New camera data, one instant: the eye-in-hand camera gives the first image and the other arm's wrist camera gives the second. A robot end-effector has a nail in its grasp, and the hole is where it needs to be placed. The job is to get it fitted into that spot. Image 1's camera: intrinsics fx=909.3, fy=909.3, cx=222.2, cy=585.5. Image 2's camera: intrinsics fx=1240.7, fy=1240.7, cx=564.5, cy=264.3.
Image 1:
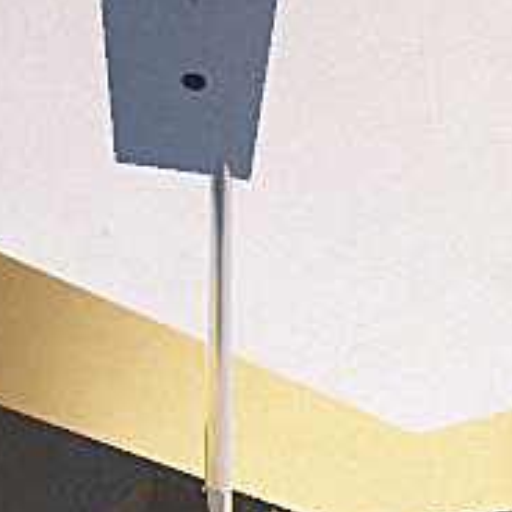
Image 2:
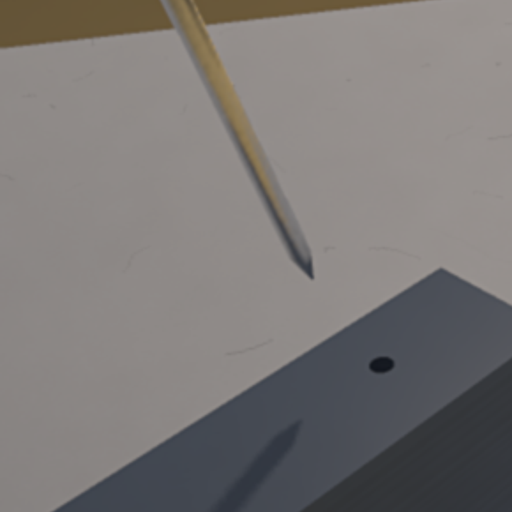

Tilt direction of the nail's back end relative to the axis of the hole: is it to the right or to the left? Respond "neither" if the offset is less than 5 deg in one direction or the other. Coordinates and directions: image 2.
Left

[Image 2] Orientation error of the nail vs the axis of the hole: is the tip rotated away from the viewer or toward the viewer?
Away
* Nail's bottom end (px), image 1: [221, 158]
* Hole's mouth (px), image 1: [193, 81]
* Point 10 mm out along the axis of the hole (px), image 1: [183, 163]
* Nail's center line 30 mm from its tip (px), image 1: [218, 403]
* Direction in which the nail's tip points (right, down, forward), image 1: [0.01, -0.93, 0.38]
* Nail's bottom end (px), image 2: [312, 278]
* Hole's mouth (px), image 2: [381, 364]
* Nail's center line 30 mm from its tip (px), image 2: [188, 23]
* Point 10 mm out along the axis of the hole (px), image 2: [372, 289]
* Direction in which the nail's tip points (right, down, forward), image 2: [0.21, 0.72, 0.66]
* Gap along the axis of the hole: 11.6 mm
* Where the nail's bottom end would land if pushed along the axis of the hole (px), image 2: [326, 367]
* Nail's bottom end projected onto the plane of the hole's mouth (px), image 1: [233, 60]
